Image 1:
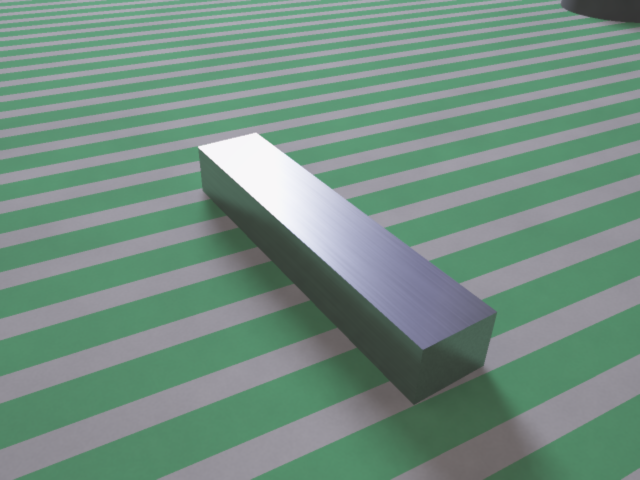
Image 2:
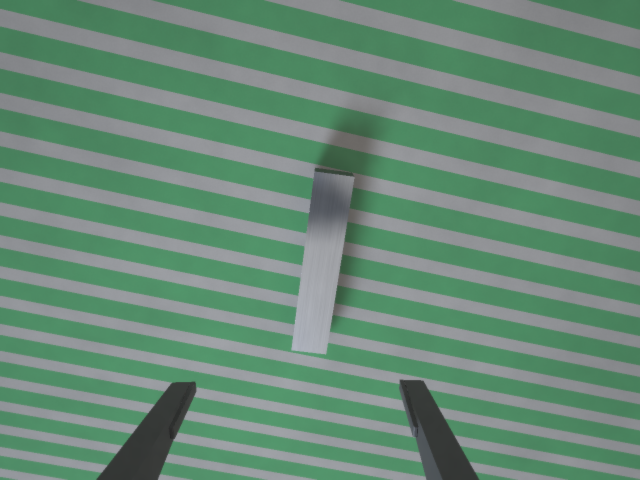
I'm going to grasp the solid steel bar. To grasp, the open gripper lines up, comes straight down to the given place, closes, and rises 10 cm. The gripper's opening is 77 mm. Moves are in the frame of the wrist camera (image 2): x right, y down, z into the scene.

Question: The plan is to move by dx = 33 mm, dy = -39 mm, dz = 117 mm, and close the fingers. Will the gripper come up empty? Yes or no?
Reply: No
